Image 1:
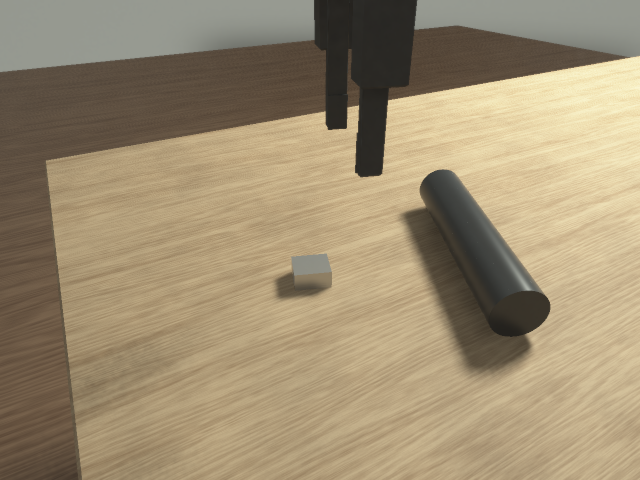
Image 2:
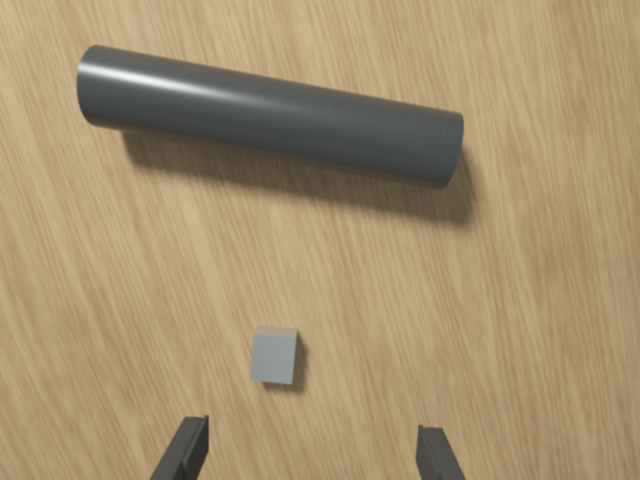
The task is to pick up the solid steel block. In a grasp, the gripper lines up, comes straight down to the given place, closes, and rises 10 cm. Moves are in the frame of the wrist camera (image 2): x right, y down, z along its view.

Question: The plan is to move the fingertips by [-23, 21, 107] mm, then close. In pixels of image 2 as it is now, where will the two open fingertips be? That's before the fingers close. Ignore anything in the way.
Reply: [218, 384] and [332, 389]

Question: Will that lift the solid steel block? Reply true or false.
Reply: false

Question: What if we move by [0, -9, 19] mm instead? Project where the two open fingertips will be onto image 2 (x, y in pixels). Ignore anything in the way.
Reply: [223, 383] and [404, 391]
